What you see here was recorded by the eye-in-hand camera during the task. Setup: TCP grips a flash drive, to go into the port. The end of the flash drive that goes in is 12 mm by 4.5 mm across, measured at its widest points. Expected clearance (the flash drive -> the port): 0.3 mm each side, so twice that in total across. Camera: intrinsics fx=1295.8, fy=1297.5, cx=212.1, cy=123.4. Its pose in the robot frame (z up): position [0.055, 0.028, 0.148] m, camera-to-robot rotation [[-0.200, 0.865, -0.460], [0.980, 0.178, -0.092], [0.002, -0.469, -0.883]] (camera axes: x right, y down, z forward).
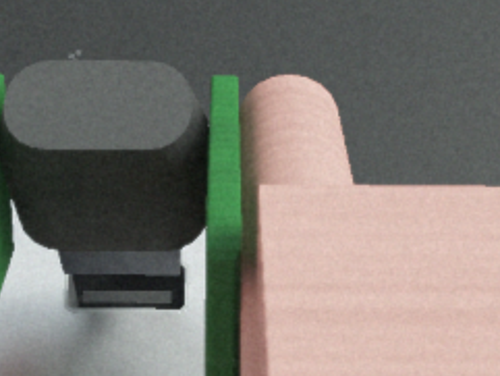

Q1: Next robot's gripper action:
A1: It's lined up and straight, so push it straight in.

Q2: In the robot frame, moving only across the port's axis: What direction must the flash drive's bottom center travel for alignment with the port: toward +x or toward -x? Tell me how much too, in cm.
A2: 0.0 cm

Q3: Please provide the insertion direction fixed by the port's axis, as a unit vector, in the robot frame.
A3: [0.00, 0.00, -1.00]

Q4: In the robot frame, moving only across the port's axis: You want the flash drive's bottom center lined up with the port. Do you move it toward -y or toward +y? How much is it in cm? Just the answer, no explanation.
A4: 0.0 cm

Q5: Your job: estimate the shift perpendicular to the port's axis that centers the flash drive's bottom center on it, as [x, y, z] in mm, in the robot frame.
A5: [0.0, -0.1, 0.0]

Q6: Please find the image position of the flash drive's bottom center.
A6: (123, 254)

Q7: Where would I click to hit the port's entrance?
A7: (126, 286)

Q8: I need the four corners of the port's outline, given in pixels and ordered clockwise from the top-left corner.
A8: (69, 263), (185, 264), (184, 309), (66, 308)

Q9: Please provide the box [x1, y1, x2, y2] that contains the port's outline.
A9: [66, 263, 185, 309]

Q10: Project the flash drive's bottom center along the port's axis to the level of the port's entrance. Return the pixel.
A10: (128, 286)

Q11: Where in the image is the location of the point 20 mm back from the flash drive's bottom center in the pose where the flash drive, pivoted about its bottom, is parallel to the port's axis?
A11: (109, 168)
